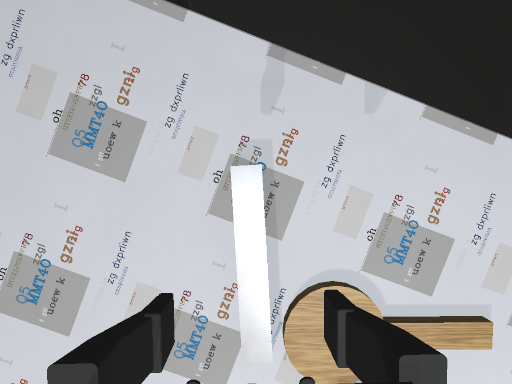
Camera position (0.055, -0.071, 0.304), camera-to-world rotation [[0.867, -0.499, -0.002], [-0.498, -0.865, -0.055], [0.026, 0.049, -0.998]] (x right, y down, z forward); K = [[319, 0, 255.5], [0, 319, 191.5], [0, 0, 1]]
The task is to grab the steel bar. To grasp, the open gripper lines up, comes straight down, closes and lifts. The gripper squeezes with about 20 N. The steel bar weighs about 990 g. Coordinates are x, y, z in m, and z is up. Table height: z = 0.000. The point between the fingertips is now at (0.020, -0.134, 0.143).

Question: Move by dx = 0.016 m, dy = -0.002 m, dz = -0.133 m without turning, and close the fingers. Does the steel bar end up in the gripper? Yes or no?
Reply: Yes
